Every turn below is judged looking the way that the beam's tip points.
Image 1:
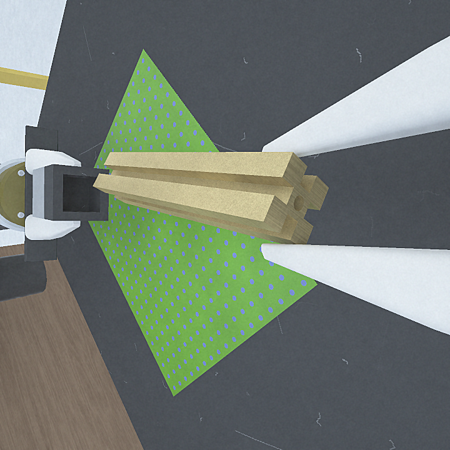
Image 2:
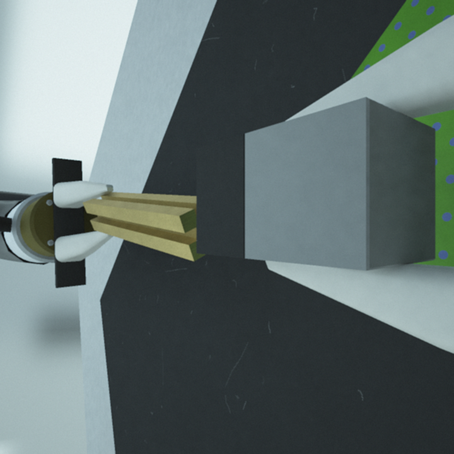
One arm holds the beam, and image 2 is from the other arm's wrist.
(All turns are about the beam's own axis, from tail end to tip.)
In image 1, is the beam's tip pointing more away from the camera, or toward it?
away
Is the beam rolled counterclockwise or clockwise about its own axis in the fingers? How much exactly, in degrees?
23° clockwise
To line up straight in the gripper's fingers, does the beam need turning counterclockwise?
yes
